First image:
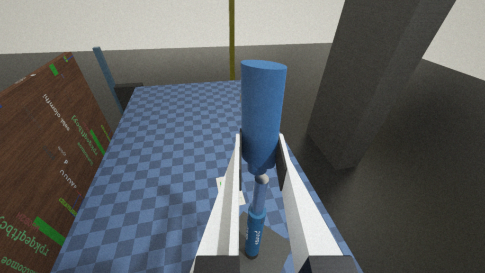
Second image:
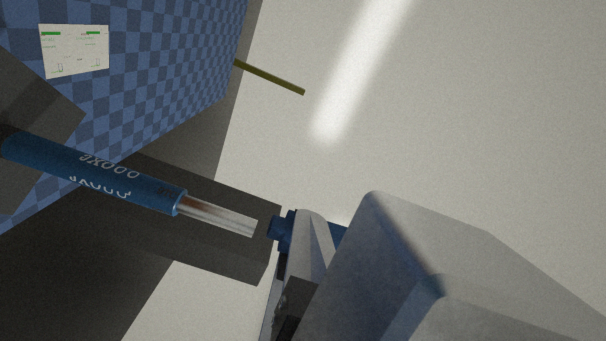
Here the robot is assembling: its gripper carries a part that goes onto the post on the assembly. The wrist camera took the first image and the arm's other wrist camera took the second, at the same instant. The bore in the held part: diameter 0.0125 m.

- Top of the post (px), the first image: [261, 178]
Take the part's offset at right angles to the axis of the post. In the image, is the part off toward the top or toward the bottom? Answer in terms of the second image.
Top
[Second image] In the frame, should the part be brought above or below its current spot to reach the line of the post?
Below
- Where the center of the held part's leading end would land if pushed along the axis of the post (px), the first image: [256, 175]
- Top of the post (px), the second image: [254, 228]
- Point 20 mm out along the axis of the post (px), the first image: [263, 162]
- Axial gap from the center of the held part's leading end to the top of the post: 9 mm
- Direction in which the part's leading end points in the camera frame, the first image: [0.01, 0.82, 0.58]
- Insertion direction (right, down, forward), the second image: [-0.92, -0.37, -0.13]
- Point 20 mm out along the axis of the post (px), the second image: [282, 238]
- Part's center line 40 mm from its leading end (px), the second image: [323, 241]
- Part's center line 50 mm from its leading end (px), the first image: [260, 115]
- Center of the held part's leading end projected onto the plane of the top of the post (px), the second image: [257, 221]
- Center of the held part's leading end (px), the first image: [257, 168]
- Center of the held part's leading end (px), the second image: [270, 225]
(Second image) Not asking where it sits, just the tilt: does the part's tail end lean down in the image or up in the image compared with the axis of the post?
Up
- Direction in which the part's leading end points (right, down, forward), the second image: [-0.93, -0.32, -0.19]
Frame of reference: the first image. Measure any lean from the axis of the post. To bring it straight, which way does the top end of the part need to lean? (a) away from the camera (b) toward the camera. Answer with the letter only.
b
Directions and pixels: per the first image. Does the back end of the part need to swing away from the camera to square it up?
No
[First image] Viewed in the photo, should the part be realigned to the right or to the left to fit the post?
Right
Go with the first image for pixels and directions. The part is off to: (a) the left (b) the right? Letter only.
a
